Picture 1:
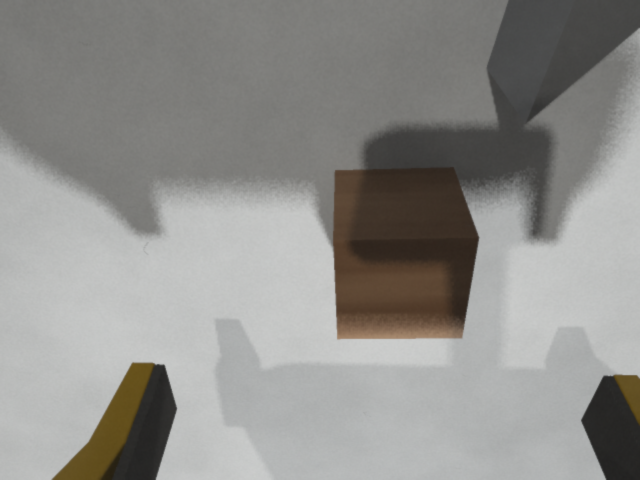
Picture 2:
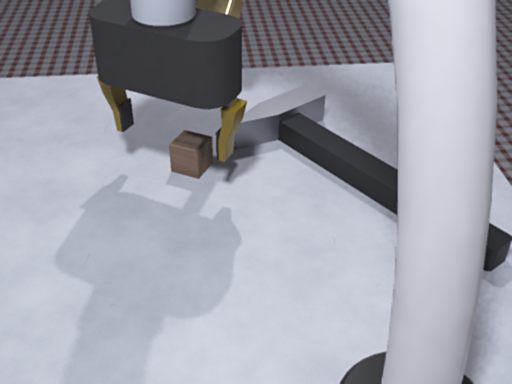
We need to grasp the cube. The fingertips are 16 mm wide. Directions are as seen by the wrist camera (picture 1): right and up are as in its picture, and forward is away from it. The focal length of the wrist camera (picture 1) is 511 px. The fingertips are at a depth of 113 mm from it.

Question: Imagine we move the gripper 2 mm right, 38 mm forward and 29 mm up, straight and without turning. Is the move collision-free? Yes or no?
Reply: No
